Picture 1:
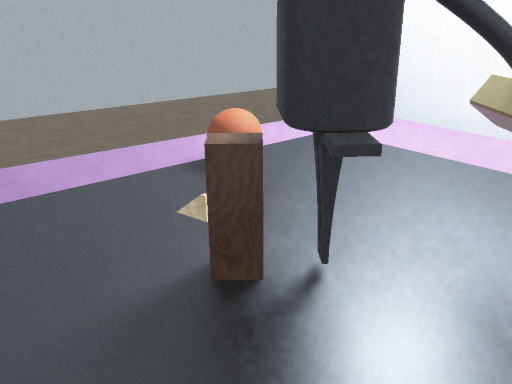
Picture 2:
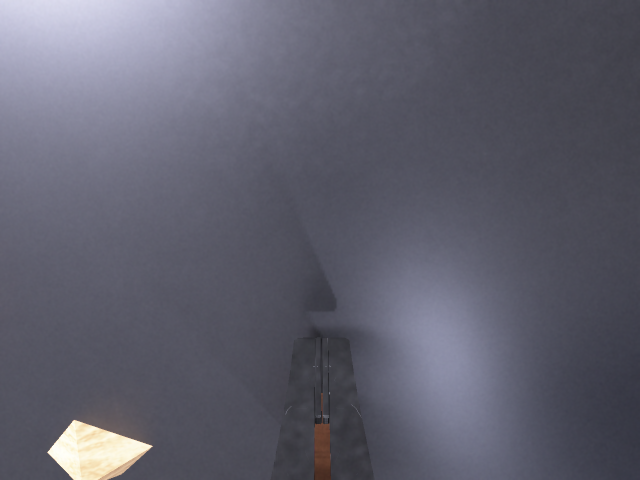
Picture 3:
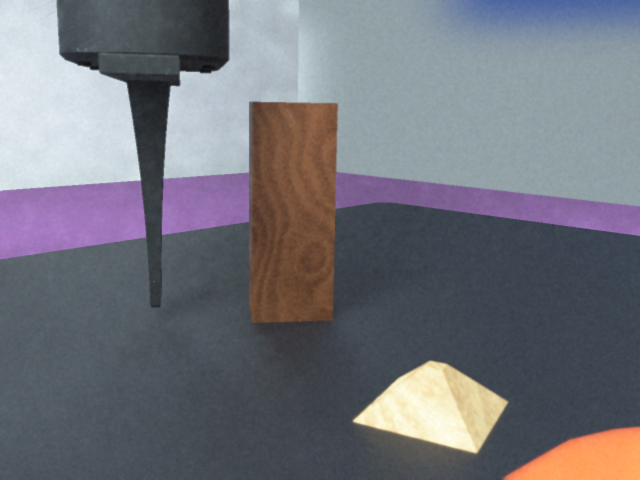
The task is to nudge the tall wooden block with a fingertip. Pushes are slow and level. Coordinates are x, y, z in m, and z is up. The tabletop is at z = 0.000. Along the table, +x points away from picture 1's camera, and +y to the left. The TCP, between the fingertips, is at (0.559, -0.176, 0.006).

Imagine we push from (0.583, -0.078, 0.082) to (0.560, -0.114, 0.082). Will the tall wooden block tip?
Yes.
